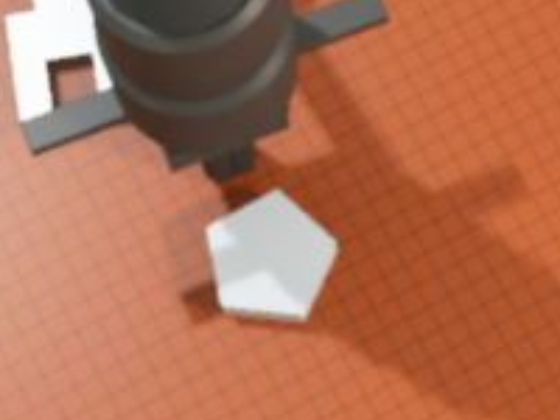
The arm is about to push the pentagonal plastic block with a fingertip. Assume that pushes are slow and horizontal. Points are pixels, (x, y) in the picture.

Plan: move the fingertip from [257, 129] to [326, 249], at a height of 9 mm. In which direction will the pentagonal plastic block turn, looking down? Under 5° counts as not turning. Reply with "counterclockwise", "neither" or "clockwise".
clockwise
